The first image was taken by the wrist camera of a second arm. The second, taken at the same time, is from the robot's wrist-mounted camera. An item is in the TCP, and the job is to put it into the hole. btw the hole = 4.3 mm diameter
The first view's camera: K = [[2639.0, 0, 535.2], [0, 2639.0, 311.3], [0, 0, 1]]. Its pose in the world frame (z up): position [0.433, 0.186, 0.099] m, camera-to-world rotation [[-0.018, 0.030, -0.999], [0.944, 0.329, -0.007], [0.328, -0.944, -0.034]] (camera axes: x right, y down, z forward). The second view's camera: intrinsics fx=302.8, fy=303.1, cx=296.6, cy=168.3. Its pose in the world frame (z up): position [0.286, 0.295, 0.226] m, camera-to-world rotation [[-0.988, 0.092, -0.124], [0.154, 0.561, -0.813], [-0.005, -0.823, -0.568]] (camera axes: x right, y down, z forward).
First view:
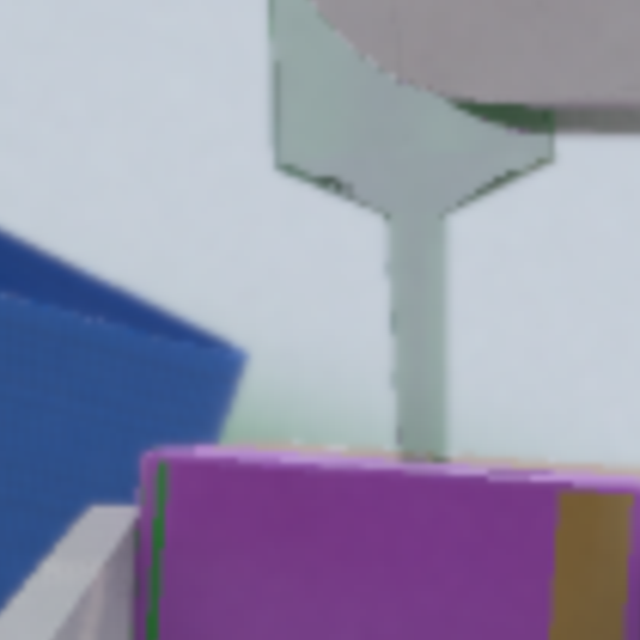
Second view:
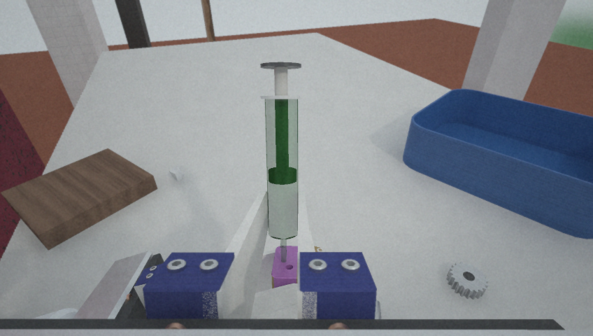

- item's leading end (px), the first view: (423, 462)
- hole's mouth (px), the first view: (515, 471)
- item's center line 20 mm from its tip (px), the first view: (413, 125)
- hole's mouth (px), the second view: (289, 267)
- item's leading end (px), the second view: (283, 261)
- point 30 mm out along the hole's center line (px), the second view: (288, 219)
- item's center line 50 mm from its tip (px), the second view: (282, 176)
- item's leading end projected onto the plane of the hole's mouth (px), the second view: (283, 261)
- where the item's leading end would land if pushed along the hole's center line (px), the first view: (423, 467)
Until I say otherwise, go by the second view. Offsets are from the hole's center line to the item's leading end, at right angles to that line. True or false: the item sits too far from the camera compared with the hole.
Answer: True
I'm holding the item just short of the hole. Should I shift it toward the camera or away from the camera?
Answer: I should shift it toward the camera.
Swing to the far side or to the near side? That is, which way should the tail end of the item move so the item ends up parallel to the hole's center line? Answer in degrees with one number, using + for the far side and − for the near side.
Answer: -5
